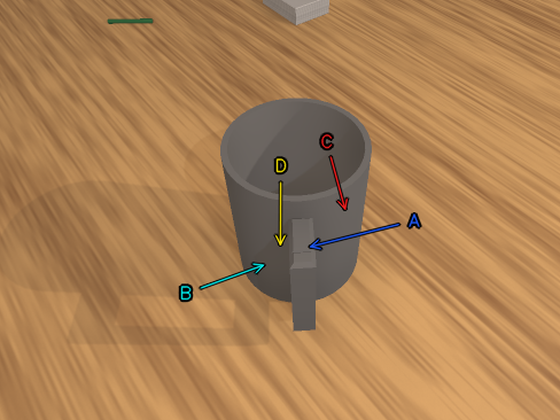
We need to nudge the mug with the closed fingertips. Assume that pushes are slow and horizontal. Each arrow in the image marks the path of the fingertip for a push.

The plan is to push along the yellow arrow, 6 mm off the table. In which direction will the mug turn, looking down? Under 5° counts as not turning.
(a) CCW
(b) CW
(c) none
a
